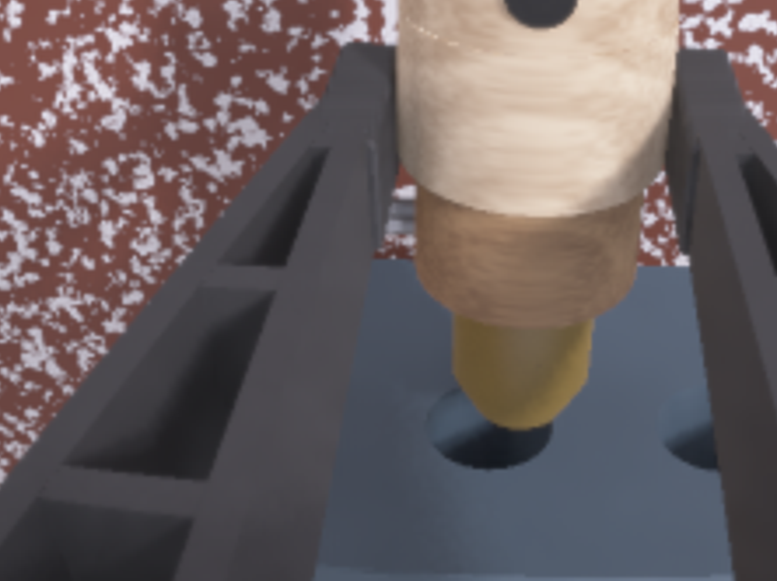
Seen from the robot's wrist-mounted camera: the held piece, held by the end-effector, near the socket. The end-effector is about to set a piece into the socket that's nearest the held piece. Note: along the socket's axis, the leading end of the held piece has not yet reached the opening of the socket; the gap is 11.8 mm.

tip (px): (518, 398)
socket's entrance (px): (489, 424)
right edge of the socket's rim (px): (553, 425)
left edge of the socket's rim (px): (425, 422)
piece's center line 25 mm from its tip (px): (525, 267)
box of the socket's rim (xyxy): [425, 382, 552, 469]
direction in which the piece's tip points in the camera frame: [-0.04, 0.92, 0.40]
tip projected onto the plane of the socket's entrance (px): (517, 450)
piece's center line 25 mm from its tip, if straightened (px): (522, 270)
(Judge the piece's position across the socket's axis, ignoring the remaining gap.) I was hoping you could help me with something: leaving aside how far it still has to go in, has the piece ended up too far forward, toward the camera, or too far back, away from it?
forward
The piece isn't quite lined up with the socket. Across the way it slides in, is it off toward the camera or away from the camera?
toward
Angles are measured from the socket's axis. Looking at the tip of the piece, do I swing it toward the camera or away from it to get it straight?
Away
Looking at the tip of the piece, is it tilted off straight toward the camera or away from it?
Toward
